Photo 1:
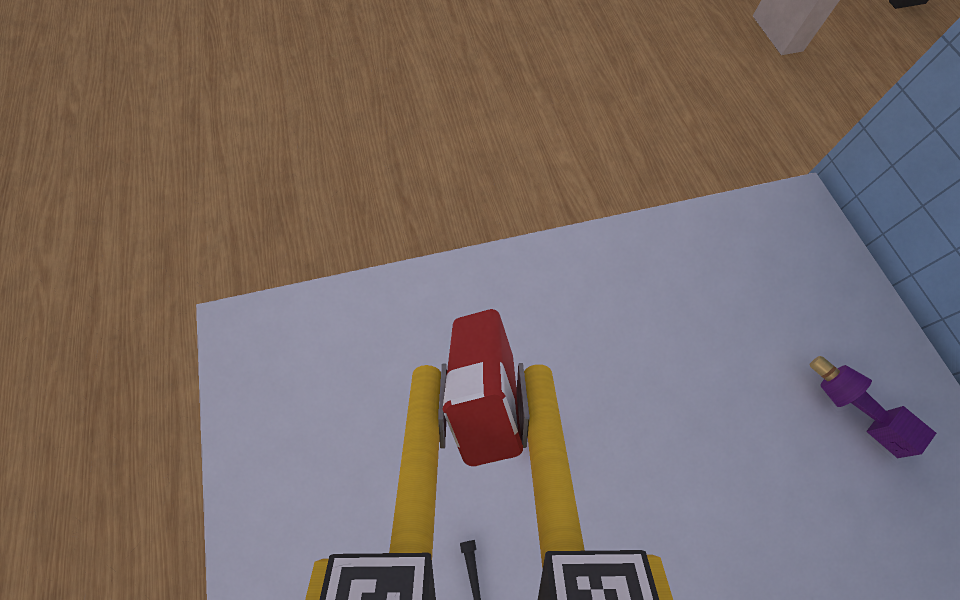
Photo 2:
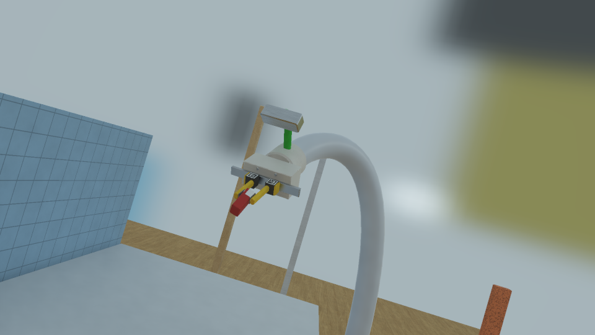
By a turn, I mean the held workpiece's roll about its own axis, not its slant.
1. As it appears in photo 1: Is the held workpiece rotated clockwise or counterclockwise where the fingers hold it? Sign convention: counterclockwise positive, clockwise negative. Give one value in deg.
17
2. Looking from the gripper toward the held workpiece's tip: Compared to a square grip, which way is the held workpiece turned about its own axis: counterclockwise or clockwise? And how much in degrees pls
Counterclockwise, 17 degrees
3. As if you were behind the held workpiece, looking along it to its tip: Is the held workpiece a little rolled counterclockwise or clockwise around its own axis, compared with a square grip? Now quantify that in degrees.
Counterclockwise, 17 degrees
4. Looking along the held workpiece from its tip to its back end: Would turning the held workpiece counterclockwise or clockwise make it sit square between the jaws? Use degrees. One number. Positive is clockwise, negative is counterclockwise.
-17
